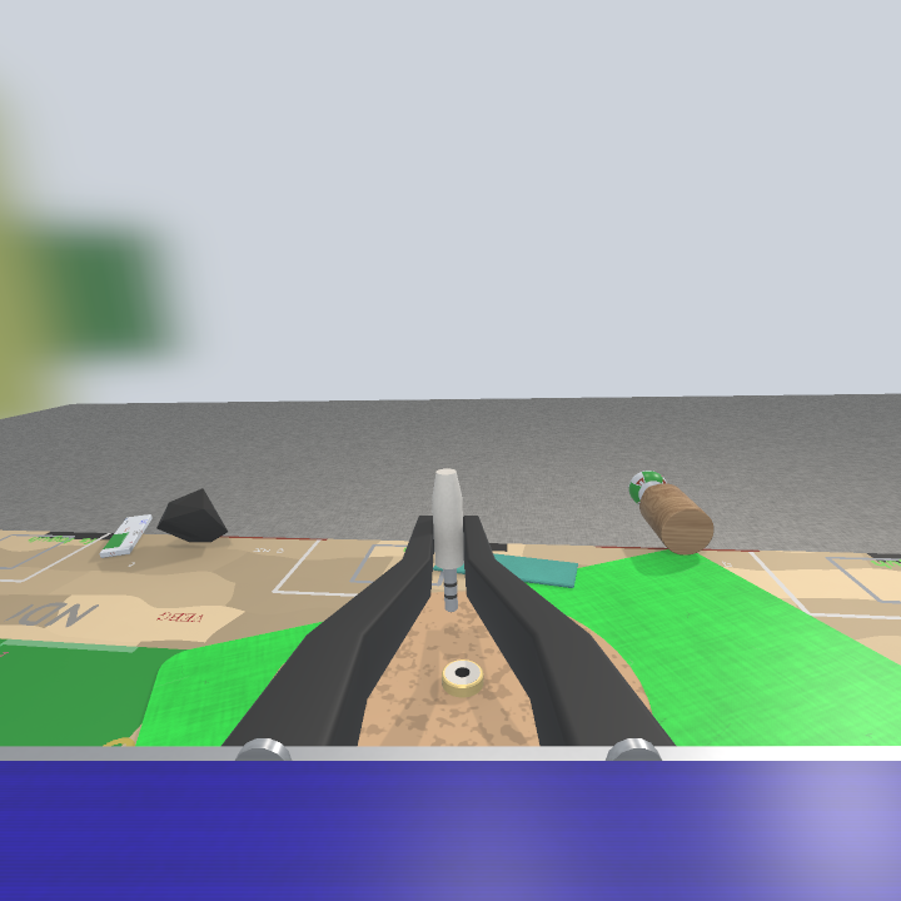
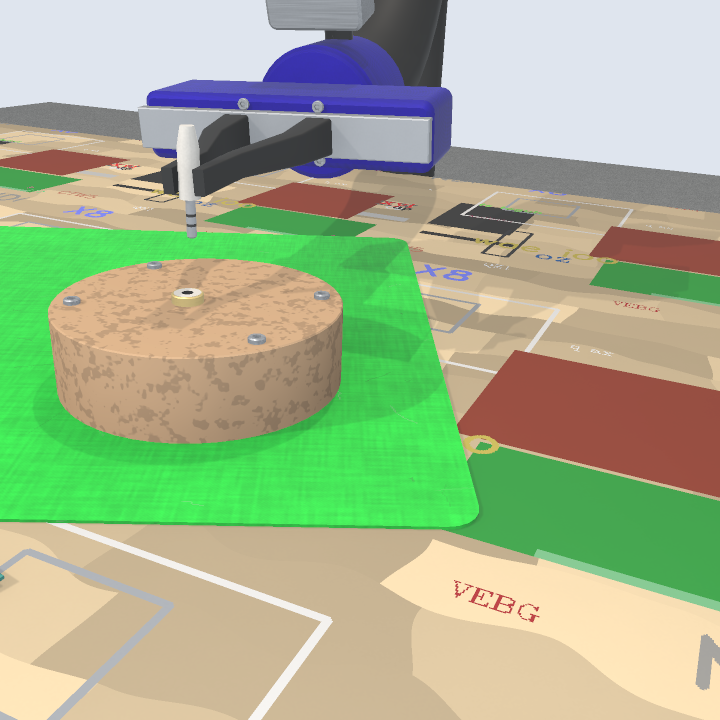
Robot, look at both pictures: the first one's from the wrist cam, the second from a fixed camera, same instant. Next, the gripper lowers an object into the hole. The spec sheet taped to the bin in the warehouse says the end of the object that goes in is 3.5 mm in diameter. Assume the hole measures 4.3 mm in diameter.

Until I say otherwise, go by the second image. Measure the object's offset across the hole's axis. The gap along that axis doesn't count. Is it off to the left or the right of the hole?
right
